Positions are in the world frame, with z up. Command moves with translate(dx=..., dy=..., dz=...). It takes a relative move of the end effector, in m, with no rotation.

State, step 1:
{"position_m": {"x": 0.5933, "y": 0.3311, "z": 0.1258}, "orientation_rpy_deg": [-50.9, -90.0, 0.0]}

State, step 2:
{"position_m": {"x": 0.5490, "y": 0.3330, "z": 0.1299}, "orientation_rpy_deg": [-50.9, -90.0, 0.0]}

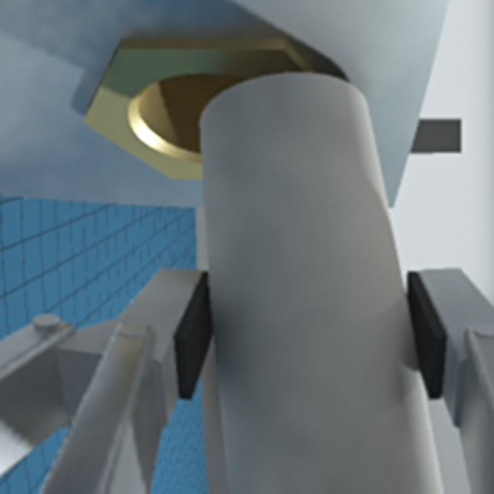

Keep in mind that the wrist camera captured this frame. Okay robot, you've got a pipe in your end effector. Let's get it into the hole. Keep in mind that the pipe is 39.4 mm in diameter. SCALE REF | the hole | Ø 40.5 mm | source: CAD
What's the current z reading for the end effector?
0.1299 m
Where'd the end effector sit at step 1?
{"x": 0.5933, "y": 0.3311, "z": 0.1258}
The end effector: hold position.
translate(dx=0.0000, dy=0.0000, dz=0.0000)
